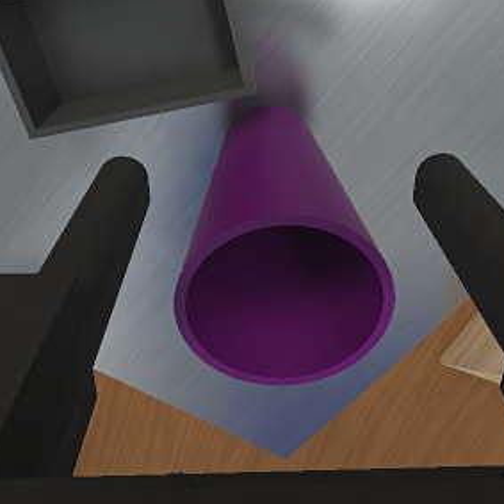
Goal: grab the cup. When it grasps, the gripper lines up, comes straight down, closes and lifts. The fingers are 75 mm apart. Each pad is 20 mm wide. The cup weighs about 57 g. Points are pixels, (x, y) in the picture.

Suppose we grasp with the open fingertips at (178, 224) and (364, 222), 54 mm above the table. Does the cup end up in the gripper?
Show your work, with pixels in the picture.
Way in: clear.
The fingers overlap it by 43 mm from their tips.
Width at the pads: 66 mm
Once gripped, the pads press on it about 5° from head-on.
Weight: about 57 g
Center of mass: (274, 203), 5 mm horizontally from the middle of where it's gripped
The pads can hold that.
Answer: Yes.
